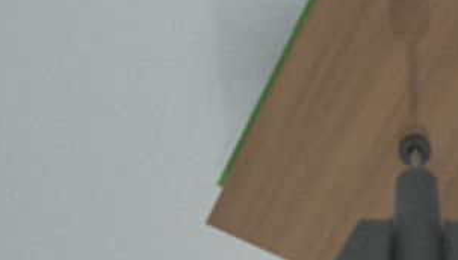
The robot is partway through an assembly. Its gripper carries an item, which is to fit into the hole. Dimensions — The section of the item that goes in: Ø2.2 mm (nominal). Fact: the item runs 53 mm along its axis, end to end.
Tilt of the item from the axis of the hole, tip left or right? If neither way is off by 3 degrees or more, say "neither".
Right

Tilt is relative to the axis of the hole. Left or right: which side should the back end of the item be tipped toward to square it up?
Right

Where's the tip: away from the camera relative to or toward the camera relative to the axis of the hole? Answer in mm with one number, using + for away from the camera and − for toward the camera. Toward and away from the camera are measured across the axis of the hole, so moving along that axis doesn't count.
-1.3

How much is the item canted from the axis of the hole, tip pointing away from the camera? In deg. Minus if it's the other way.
-8

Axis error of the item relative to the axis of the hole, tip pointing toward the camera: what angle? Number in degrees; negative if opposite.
8
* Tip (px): [415, 148]
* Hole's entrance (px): [414, 152]
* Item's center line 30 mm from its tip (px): [417, 226]
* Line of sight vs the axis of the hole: 21 degrees
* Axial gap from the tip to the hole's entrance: 1.0 mm
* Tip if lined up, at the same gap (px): [415, 153]
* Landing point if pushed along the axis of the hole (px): [415, 146]
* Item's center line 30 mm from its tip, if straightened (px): [424, 204]
